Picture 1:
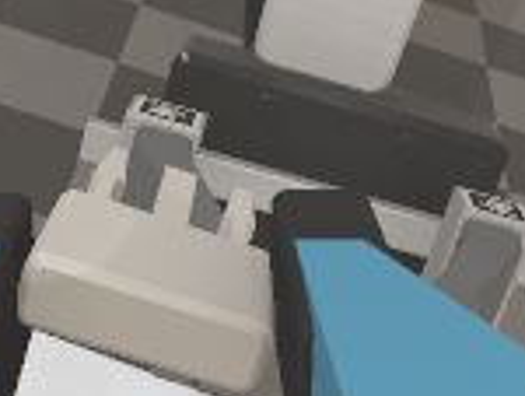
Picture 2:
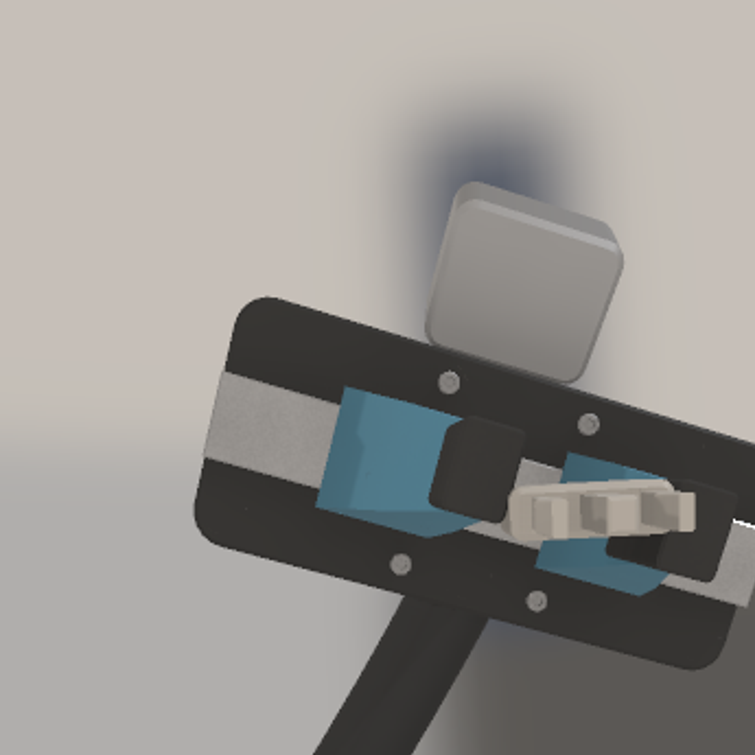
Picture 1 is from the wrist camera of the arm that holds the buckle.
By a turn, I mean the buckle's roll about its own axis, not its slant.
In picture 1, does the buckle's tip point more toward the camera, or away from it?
away
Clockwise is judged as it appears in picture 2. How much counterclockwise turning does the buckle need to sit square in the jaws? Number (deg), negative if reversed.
-18
